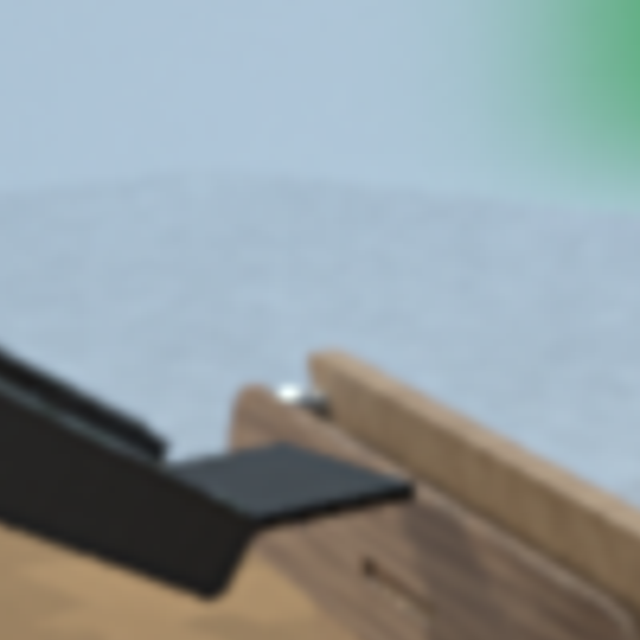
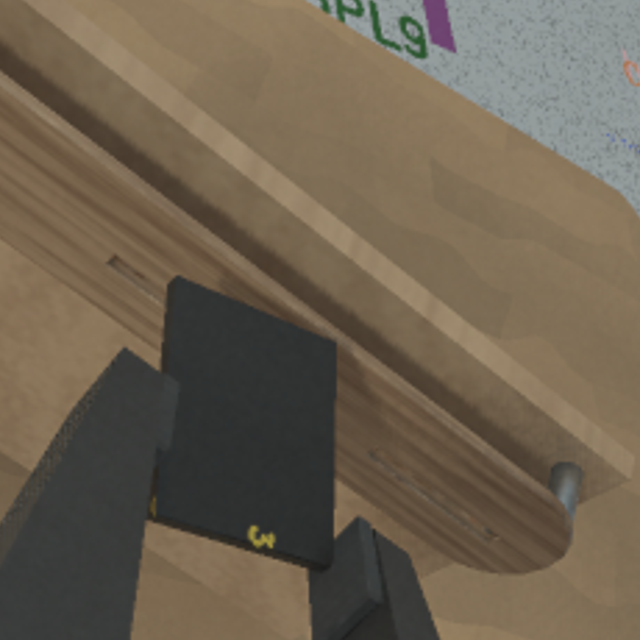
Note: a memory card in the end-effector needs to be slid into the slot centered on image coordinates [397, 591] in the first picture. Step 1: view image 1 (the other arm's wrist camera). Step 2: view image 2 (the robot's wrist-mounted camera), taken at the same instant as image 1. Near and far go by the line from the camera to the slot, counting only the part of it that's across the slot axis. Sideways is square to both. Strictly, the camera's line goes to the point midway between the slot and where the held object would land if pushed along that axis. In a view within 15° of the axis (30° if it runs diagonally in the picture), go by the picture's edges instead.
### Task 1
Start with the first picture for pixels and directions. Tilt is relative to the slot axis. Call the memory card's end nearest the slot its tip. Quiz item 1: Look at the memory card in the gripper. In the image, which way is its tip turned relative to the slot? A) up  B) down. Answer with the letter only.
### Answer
A
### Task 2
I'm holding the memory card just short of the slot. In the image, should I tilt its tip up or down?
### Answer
Down
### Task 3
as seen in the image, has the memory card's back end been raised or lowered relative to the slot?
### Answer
it's been lowered.
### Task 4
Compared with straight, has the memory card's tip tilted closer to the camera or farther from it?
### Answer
Farther from the camera.
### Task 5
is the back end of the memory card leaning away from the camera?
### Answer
no
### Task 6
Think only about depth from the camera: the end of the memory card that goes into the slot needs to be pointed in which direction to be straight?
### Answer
Toward the camera
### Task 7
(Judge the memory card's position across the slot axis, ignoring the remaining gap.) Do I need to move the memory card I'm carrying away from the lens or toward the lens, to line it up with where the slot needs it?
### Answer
I need to move it away from the lens.
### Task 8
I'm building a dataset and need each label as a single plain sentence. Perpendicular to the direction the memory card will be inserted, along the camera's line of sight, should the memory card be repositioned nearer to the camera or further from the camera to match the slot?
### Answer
It should be repositioned further from the camera.
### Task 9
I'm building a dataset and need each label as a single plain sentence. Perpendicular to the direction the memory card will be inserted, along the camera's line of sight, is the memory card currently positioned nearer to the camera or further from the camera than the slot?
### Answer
It is positioned nearer to the camera.
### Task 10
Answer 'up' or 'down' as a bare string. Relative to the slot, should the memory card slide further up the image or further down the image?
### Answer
down
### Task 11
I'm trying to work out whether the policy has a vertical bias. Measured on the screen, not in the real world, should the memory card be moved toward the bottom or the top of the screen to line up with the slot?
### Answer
Bottom
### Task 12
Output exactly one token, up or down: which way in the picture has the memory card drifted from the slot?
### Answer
up
